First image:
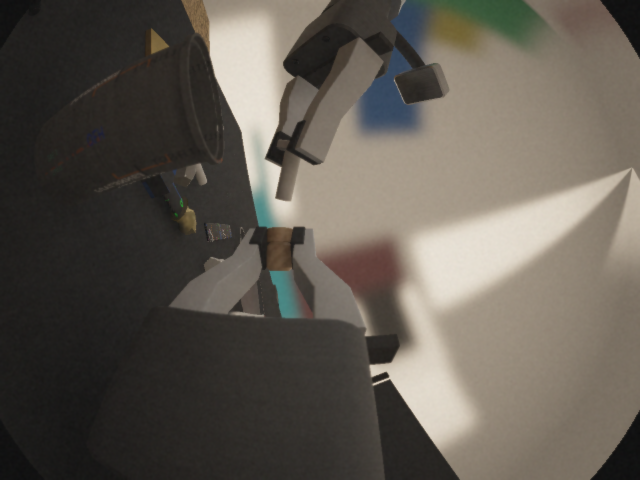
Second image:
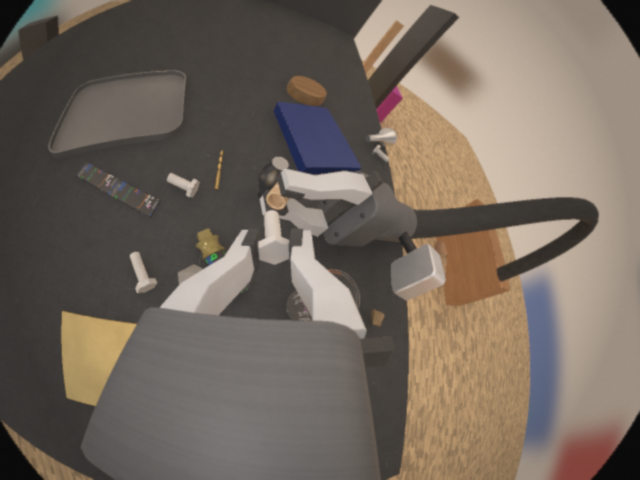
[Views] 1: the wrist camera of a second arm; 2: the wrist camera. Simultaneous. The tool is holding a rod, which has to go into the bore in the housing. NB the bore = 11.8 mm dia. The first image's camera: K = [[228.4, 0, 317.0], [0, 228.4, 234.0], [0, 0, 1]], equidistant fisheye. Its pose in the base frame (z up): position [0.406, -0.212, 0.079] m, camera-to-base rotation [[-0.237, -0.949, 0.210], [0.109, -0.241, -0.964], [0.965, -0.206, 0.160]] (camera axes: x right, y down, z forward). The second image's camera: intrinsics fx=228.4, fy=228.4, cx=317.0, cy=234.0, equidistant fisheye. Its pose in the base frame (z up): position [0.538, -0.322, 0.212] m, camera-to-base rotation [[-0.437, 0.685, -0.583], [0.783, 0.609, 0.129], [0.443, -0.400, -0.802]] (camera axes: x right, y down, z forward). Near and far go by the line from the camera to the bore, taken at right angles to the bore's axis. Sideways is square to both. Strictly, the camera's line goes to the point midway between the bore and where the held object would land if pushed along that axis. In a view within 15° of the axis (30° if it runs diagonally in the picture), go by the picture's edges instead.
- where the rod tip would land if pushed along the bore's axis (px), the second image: (280, 202)
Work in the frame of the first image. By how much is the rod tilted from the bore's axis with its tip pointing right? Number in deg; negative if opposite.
-9
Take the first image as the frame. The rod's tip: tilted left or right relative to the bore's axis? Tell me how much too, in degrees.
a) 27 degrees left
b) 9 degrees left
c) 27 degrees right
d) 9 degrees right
b
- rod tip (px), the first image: (283, 199)
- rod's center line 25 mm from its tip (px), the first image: (292, 157)
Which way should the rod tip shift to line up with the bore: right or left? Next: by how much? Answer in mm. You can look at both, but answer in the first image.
left, 1 mm
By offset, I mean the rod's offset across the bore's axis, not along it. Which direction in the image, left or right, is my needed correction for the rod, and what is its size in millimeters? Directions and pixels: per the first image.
Left, 1 mm
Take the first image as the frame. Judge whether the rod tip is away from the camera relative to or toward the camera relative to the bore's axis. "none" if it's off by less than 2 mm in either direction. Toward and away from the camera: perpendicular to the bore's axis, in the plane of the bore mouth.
toward
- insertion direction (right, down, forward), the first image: [0.00, 0.99, -0.14]
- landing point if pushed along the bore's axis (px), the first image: (282, 227)
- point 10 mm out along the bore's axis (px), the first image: (280, 212)
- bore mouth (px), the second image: (275, 201)
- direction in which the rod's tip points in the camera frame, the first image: [-0.23, 0.94, 0.25]
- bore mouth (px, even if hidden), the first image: (280, 228)
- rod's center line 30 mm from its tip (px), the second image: (274, 249)
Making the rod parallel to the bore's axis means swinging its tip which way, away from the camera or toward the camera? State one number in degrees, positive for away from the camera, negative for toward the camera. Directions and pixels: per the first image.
-24
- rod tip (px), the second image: (271, 216)
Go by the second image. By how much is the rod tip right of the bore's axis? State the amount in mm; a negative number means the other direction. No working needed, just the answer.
+4
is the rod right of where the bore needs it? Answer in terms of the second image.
yes
